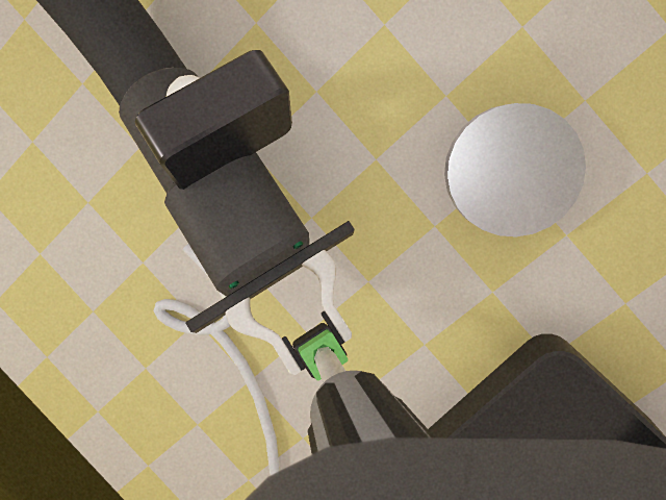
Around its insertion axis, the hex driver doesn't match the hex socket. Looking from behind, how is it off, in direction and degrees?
Clockwise by 23°
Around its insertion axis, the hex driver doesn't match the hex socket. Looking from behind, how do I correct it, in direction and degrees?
Counter-clockwise by 23°
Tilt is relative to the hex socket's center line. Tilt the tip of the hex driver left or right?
Left
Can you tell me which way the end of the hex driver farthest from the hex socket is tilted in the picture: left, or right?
Left
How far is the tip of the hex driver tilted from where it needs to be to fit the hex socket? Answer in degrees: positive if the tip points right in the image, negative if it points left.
+2°
